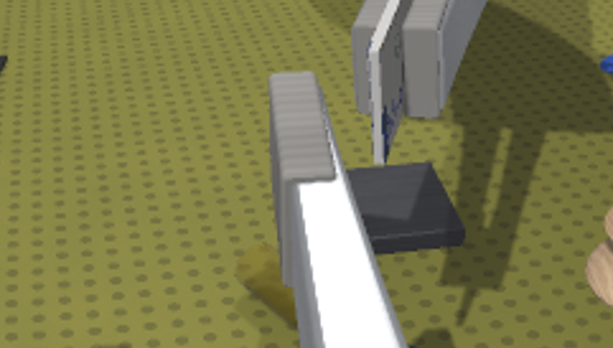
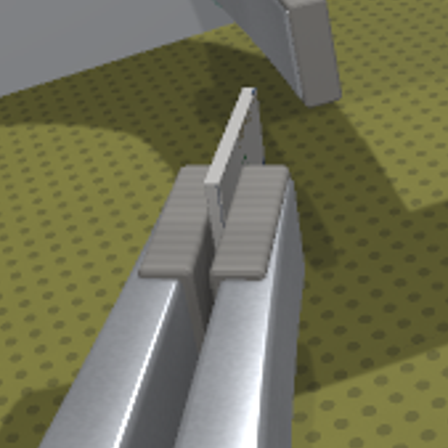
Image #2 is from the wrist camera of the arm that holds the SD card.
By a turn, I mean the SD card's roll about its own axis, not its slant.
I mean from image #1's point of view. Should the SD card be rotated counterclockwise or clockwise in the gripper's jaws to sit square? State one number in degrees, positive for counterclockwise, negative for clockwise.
0.0
